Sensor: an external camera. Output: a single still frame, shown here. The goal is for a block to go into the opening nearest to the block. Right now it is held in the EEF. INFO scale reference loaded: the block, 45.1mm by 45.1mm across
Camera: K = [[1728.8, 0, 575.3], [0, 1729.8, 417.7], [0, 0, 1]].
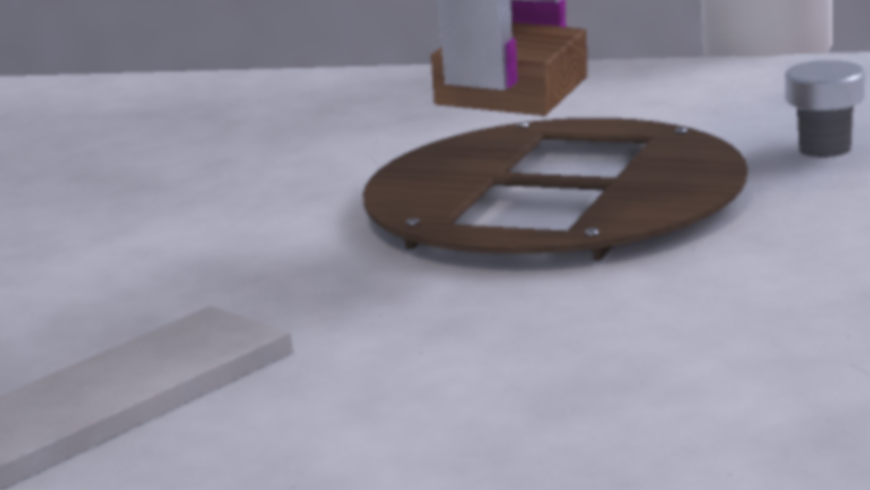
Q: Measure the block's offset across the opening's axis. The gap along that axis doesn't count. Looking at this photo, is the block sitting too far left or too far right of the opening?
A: It's sitting too far left.

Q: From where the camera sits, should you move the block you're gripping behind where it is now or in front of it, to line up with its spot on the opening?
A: Behind

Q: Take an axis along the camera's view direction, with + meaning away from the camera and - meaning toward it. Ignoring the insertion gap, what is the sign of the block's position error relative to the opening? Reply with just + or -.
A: -

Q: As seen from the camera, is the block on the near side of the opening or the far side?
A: near

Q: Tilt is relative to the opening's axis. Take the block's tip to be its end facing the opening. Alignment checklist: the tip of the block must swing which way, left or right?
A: right

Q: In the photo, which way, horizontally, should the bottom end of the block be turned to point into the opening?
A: Right

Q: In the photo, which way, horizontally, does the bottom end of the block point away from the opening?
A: Left

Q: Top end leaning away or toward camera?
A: toward
